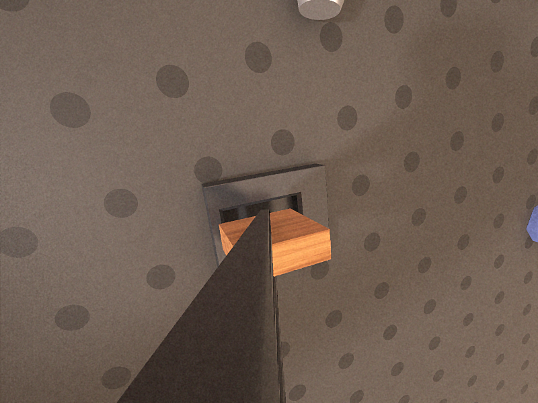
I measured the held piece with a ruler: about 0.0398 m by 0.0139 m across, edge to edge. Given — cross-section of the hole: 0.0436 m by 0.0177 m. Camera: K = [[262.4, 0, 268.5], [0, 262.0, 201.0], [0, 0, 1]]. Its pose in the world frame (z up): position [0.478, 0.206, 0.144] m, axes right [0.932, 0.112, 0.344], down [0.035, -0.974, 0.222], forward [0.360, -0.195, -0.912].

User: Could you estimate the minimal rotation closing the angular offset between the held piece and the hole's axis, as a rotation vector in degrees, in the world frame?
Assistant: [1, -1, 0]
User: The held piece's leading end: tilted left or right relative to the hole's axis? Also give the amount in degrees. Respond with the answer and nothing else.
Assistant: 0.8 degrees left
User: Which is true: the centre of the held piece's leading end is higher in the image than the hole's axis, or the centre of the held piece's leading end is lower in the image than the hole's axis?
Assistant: Lower
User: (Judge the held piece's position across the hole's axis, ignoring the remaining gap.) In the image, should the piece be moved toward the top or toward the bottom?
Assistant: Top
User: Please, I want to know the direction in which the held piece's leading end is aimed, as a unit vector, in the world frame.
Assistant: [-0.01, -0.02, -1.00]
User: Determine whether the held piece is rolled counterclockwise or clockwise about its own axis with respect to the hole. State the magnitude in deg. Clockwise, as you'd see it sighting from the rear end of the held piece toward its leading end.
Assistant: 0.9 degrees clockwise
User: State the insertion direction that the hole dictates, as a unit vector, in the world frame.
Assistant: [0.00, 0.00, -1.00]
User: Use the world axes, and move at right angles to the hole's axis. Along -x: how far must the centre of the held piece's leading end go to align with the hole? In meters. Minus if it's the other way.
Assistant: -0.0053
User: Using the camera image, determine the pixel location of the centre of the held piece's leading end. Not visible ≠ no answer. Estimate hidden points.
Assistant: (257, 227)
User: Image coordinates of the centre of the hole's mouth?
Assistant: (264, 218)
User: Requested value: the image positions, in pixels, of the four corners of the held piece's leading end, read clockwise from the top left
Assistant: (219, 224), (289, 209), (291, 230), (223, 247)
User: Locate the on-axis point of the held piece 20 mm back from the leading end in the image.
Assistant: (271, 240)
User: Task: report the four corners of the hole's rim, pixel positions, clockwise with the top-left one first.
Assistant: (223, 211), (298, 195), (300, 224), (228, 242)
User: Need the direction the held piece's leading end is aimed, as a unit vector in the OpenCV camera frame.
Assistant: [-0.36, -0.20, 0.91]
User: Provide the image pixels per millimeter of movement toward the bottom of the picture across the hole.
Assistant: 1.7
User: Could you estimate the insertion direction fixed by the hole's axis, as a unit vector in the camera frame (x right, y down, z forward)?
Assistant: [-0.34, -0.22, 0.91]
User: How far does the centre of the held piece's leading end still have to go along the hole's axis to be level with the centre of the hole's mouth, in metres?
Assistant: 0.0049 m
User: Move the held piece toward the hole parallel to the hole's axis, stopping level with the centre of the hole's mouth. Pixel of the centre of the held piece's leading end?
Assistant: (254, 225)
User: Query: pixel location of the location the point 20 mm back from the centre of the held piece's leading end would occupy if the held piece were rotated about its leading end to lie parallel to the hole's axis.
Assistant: (270, 241)
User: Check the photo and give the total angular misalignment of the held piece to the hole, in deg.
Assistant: 1.4
